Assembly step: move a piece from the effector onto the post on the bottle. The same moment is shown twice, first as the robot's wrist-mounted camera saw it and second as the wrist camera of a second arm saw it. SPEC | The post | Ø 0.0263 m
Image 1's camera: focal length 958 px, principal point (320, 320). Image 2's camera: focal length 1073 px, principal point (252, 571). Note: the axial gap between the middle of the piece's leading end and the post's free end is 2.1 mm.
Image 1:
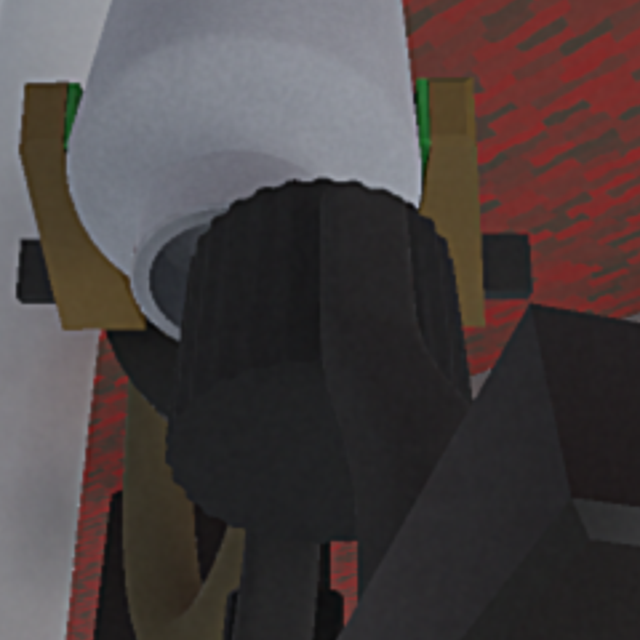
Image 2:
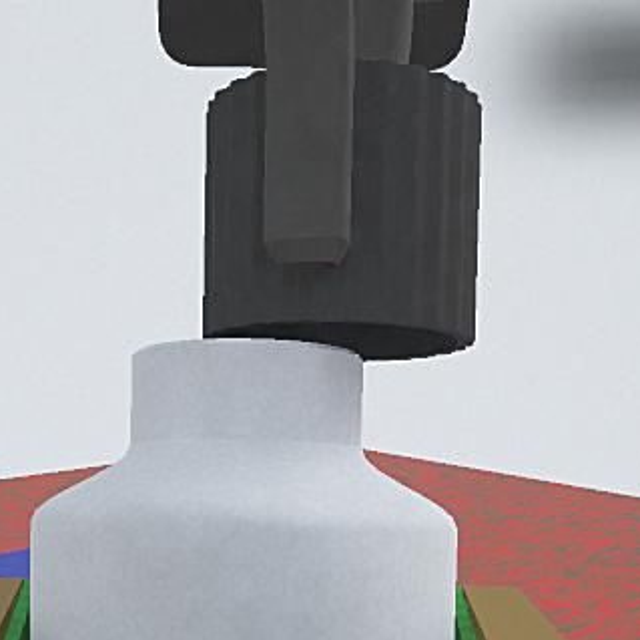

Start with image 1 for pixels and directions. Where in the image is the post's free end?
(237, 287)

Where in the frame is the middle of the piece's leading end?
(321, 282)

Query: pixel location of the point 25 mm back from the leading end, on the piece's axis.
(322, 454)

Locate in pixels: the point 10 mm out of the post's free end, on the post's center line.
(232, 348)

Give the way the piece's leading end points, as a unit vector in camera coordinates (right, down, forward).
[0.00, -0.72, 0.69]

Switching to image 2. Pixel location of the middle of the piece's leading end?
(337, 343)

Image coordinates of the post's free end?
(247, 356)

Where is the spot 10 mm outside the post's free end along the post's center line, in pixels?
(249, 267)

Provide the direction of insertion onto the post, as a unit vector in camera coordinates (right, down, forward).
[-0.02, 1.00, 0.06]

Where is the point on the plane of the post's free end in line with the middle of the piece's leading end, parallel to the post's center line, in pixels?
(336, 361)

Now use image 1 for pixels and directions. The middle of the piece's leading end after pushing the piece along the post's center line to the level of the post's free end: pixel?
(321, 270)

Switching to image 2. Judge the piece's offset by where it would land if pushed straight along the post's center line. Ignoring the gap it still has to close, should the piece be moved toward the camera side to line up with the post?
Yes

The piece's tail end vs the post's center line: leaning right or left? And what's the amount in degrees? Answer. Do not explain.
0 deg

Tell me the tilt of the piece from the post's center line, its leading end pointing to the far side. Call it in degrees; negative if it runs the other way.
0

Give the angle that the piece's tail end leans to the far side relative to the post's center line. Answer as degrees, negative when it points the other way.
0

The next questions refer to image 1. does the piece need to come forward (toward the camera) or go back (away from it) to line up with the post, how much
back, 3.6 mm

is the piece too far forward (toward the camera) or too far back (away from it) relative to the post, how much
too far forward, 3.6 mm
